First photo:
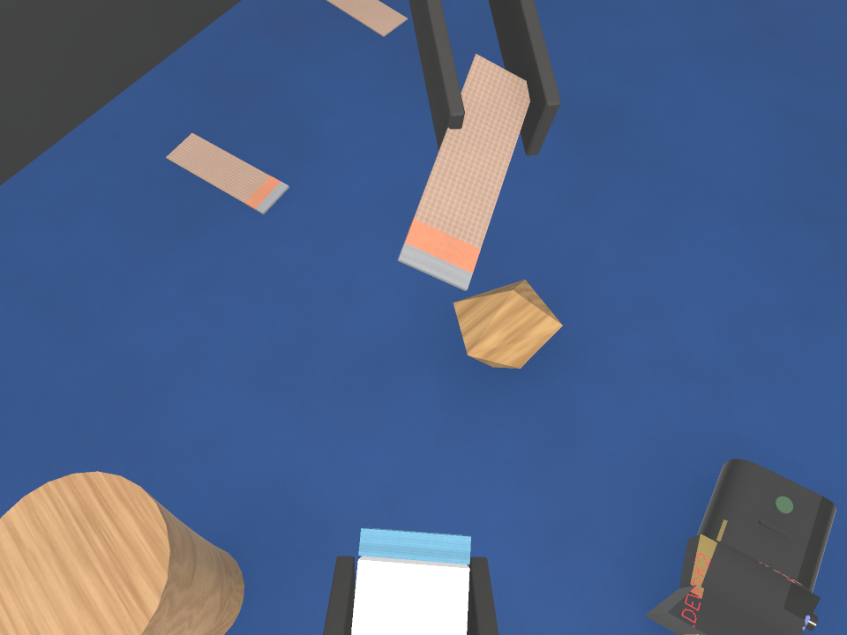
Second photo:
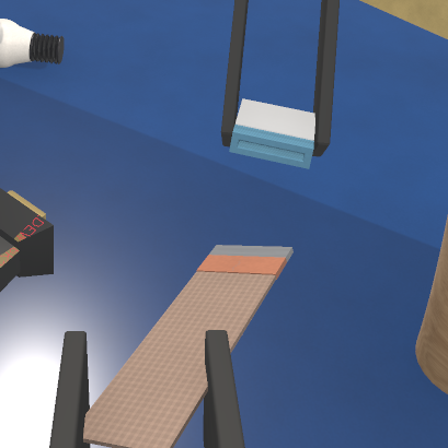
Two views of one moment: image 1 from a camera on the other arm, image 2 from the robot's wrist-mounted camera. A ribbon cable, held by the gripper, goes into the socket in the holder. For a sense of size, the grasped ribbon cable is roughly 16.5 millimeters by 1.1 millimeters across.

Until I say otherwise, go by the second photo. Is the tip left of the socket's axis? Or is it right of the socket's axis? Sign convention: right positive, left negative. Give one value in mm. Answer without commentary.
0.1

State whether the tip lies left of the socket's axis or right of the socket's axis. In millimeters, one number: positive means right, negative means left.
0.1

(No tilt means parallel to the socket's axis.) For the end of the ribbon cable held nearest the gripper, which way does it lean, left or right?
left

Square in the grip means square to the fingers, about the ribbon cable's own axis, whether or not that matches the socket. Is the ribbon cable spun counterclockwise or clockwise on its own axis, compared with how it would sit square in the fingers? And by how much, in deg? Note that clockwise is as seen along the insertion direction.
15 degrees counterclockwise

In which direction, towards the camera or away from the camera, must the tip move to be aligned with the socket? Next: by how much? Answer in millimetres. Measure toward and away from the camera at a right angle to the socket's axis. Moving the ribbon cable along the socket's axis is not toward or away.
4.2 mm away

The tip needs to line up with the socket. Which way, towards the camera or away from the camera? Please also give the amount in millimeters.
4.2 mm away

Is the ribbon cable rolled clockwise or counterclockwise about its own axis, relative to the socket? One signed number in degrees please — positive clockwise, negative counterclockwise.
-23

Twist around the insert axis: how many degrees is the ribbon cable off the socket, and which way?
23°, counterclockwise
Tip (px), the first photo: [432, 275]
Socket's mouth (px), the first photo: [416, 531]
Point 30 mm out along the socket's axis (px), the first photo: [427, 382]
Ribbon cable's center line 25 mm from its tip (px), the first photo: [467, 178]
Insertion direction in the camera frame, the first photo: [-0.07, 0.95, -0.29]
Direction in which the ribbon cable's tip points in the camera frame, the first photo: [-0.32, 0.90, -0.29]
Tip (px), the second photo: [253, 248]
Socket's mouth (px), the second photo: [270, 150]
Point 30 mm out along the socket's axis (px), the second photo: [260, 208]
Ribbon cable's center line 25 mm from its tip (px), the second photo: [203, 320]
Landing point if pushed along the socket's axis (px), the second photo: [273, 136]
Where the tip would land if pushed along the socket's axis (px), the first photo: [414, 532]
